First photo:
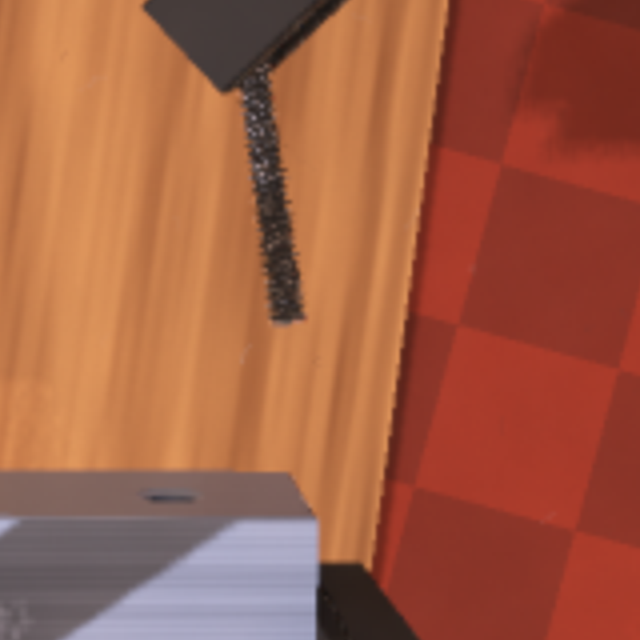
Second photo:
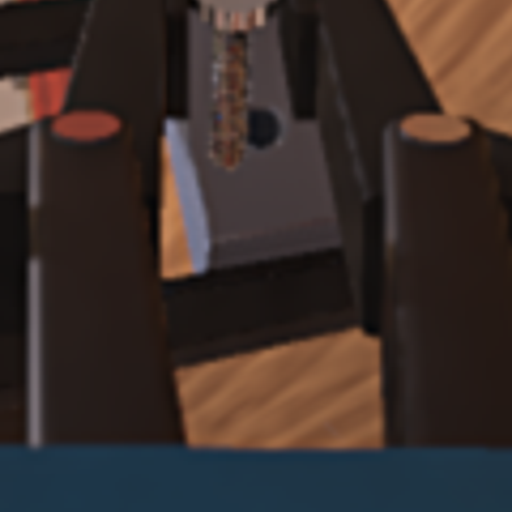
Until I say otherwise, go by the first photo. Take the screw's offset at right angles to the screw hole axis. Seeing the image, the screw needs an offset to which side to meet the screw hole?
The left
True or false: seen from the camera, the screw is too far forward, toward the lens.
True
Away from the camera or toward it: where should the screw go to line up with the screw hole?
Away from it
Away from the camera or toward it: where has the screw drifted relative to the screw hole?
Toward it
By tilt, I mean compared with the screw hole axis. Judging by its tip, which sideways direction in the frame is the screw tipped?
Right
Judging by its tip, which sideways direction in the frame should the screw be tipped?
Left
